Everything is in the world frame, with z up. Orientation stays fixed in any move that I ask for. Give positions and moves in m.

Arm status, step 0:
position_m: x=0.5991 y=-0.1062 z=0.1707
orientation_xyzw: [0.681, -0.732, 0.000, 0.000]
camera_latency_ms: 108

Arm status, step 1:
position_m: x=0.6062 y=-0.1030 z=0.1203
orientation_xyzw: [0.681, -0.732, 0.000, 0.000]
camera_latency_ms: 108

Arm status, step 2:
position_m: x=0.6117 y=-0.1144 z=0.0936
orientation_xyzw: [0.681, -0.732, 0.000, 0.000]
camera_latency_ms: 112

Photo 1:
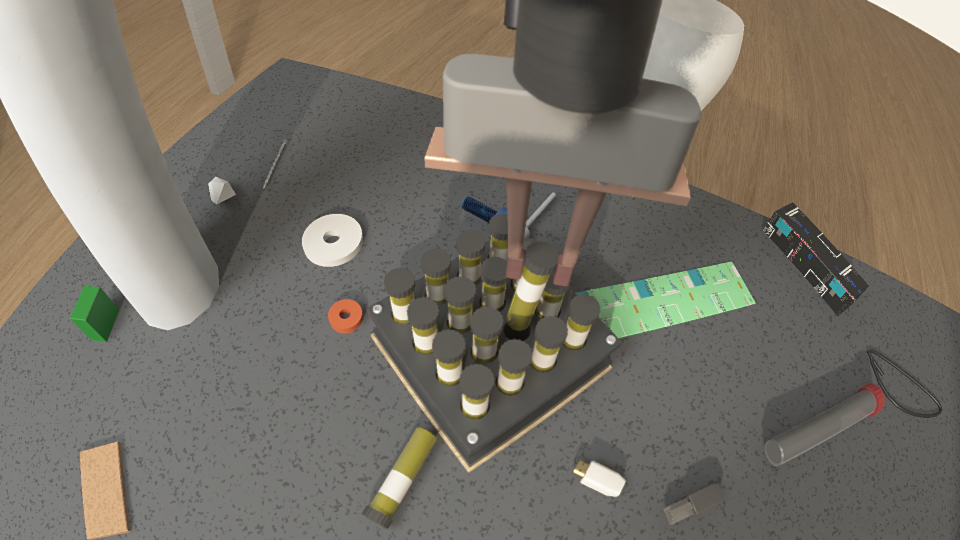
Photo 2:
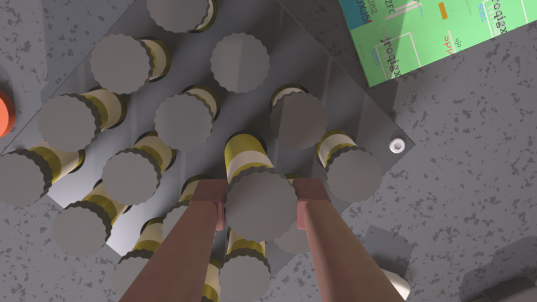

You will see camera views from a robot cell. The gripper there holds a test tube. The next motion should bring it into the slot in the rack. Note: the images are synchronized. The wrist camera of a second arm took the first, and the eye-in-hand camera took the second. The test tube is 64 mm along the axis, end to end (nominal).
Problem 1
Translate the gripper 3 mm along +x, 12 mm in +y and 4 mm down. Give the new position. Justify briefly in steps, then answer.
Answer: Now at x=0.6117 y=-0.1144 z=0.0936
Move by x=0.0030 y=0.0120 z=-0.0040
x: 0.6117 + 0.0030 = 0.6147
y: -0.1144 + 0.0120 = -0.1024
z: 0.0936 - 0.0040 = 0.0896
Final answer: x=0.6147 y=-0.1024 z=0.0896
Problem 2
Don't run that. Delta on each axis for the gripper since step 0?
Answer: x=0.0126 y=-0.0082 z=-0.0771
